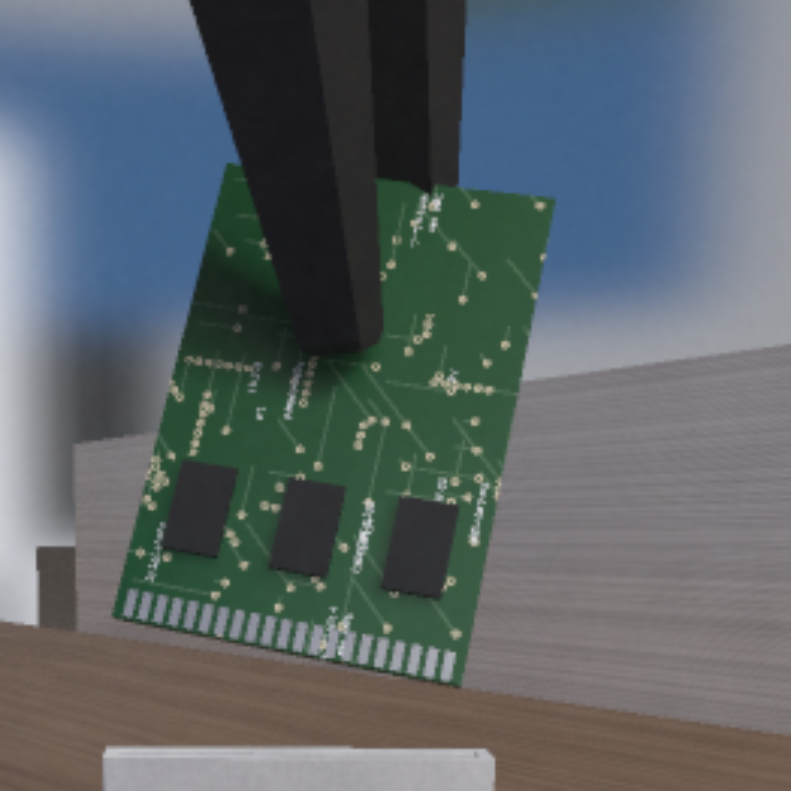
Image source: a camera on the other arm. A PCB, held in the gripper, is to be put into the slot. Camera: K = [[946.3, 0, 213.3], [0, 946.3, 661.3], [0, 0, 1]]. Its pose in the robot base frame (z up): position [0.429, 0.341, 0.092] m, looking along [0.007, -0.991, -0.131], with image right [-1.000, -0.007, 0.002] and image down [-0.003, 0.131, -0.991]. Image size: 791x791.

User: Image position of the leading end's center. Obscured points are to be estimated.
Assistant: [280, 652]

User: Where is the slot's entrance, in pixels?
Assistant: [296, 753]

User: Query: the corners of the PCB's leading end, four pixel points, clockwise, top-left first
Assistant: [113, 617], [458, 686], [457, 688], [116, 620]

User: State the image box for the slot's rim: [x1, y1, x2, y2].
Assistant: [116, 750, 478, 755]

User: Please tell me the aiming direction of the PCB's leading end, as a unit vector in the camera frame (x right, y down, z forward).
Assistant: [-0.23, 0.96, -0.15]

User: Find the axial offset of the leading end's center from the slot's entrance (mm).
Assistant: 12.3

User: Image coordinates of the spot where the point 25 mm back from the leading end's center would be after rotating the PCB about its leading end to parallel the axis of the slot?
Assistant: [283, 445]

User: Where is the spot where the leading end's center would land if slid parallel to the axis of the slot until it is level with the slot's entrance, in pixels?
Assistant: [279, 748]

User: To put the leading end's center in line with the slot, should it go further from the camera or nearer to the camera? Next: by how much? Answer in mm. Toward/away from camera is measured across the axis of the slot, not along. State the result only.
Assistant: 2.1 mm nearer

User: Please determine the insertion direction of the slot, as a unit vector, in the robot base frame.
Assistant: [0.00, -0.03, -1.00]

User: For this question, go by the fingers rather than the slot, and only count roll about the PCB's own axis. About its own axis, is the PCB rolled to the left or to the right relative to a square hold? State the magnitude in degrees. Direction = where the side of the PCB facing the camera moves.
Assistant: 25 degrees right

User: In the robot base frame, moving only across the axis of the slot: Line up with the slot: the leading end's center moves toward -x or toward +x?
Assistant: -x

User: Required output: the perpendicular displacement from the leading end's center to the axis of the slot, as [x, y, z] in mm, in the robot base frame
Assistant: [-2.0, 2.3, -0.1]

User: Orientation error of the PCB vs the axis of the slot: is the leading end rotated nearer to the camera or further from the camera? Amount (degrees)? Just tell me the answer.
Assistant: 19 degrees nearer

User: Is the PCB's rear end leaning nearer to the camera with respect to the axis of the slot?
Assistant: No

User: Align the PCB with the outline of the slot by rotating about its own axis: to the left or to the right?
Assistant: Right

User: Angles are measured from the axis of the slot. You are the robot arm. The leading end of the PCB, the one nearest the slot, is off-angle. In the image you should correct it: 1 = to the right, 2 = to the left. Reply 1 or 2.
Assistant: 1

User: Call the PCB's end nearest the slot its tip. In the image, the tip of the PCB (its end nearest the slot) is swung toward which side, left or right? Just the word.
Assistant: left
